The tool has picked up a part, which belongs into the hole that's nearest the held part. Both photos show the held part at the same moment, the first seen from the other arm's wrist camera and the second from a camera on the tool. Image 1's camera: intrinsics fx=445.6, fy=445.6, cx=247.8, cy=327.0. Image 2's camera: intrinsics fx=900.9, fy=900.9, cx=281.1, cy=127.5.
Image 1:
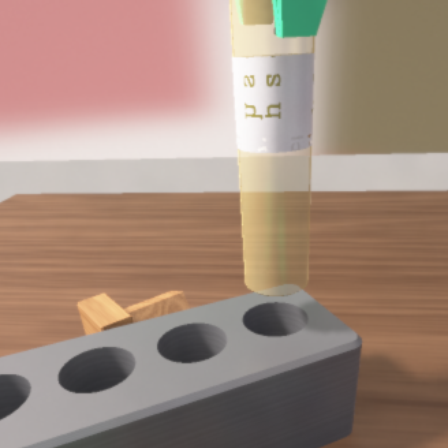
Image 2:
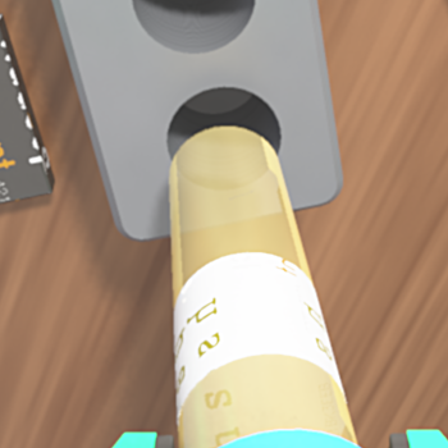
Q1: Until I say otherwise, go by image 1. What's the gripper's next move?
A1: It's lined up and straight, so guide it straight in.
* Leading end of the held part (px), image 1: (276, 283)
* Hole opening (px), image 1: (275, 318)
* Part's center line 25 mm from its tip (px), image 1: (275, 215)
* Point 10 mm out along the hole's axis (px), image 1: (274, 295)
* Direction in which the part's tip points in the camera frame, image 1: [0.05, 0.84, 0.53]
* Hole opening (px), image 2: (224, 139)
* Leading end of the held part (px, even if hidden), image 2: (224, 174)
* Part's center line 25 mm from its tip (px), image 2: (235, 240)
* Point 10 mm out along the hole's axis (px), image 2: (227, 160)
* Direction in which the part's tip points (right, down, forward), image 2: [-0.13, -0.42, 0.90]
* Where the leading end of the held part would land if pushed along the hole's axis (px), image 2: (220, 141)
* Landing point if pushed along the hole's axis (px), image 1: (277, 319)
